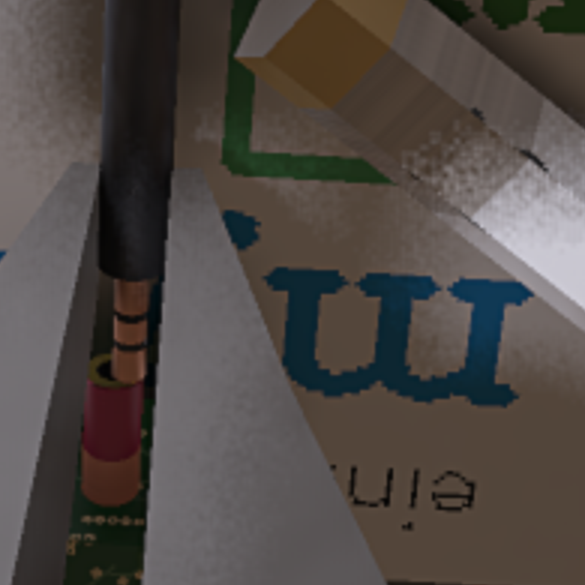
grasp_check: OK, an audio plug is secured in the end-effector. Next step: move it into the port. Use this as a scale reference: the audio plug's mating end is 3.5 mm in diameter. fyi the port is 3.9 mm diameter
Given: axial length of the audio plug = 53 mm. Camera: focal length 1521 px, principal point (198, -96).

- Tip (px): (128, 377)
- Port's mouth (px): (114, 370)
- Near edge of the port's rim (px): (113, 381)
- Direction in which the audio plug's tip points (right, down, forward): [-0.05, 0.95, 0.30]
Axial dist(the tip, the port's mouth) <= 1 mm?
Yes
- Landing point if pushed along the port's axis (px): (128, 378)
